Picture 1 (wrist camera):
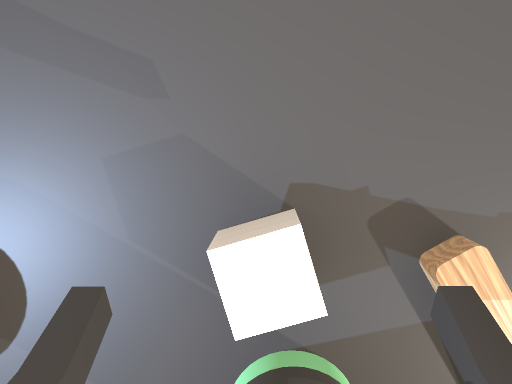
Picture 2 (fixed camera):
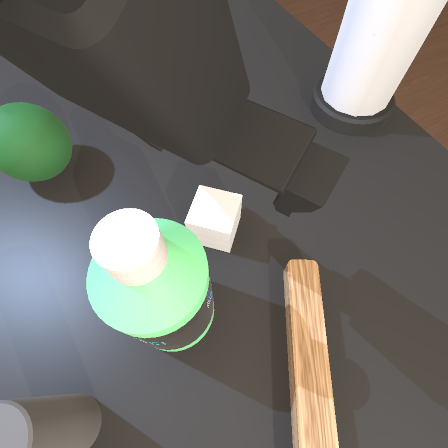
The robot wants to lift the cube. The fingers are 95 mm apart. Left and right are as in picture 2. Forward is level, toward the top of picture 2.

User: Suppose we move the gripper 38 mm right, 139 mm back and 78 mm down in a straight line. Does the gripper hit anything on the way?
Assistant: Yes.
